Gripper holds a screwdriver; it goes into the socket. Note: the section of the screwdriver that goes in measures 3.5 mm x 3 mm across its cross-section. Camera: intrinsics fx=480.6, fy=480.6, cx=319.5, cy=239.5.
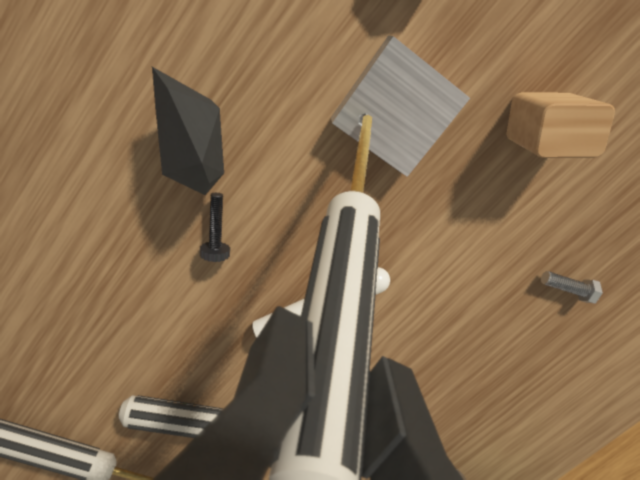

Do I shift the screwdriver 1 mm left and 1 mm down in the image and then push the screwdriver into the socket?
Not yet. Tilt the screwdriver's tail end 10 degrees right and 17 degrees up in the image, pivoting on its tip. Twist it 5 degrees clockwise, as seen from its tail end. Then make that move, and guide it straight in.
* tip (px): (367, 118)
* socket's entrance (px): (364, 120)
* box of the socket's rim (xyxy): [359, 114, 370, 125]
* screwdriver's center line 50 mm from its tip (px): (354, 208)
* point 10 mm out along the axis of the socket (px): (368, 125)
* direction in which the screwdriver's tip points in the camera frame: [0.14, -0.65, 0.74]
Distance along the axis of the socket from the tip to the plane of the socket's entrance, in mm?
Can't tell exactly from nearly end-on: about 0 to 13 mm. A look from the side would settle it.
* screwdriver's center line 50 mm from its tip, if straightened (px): (392, 157)
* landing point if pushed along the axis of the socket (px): (366, 117)
